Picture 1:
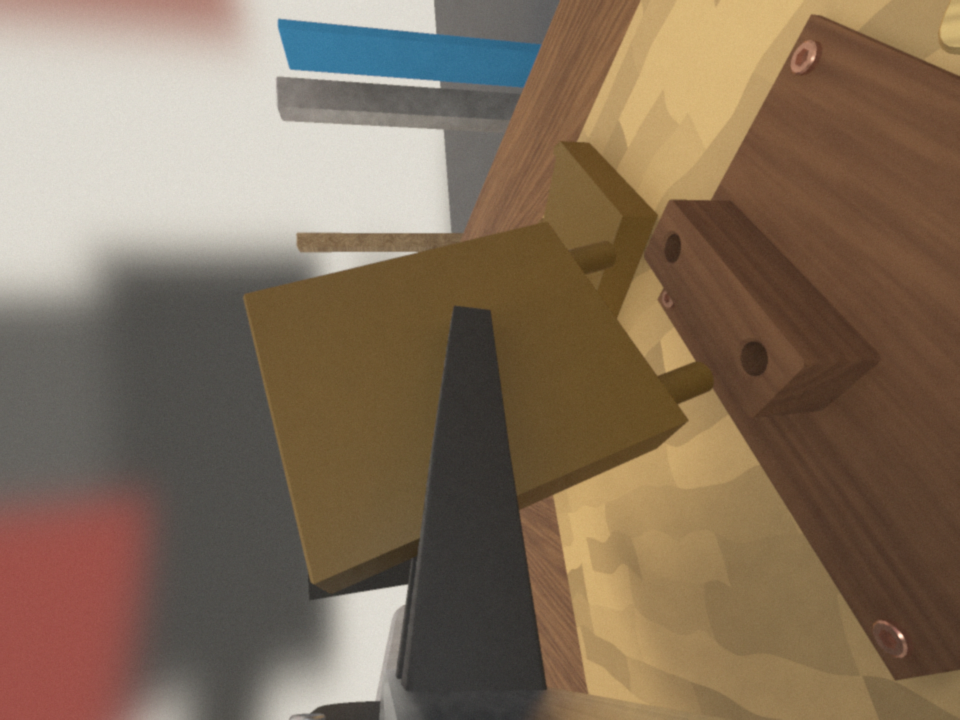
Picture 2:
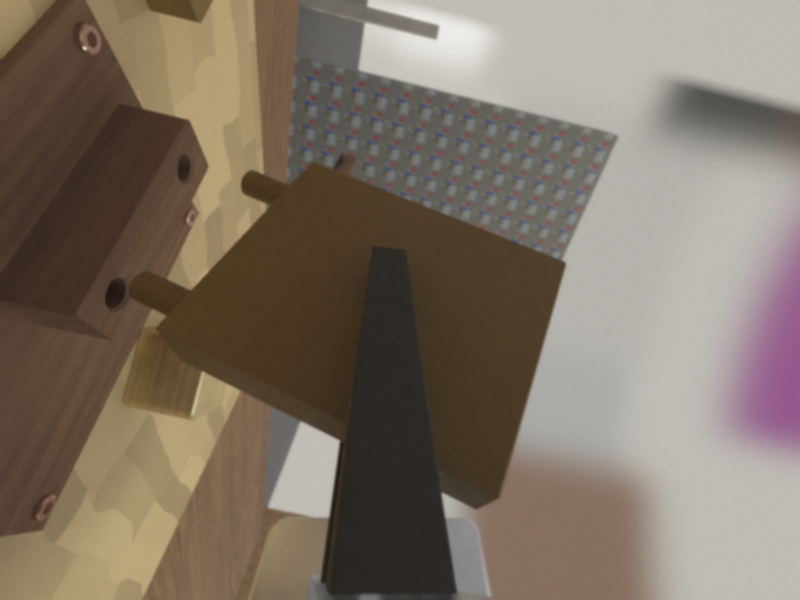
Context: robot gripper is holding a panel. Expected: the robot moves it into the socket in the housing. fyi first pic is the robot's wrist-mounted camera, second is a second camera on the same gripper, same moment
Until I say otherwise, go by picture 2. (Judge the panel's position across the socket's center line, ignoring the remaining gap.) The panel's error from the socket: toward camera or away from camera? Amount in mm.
Toward camera, 2.7 mm.

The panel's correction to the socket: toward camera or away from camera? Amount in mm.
Away from camera, 2.7 mm.

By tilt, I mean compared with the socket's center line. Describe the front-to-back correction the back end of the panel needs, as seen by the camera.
Leaning away from the camera

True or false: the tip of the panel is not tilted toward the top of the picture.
False

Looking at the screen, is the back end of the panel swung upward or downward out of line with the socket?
downward

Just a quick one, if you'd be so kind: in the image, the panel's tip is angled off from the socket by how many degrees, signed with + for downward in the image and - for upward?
-10°

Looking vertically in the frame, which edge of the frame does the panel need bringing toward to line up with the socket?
The bottom edge

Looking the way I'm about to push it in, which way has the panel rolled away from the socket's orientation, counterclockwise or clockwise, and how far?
Clockwise, 8°.
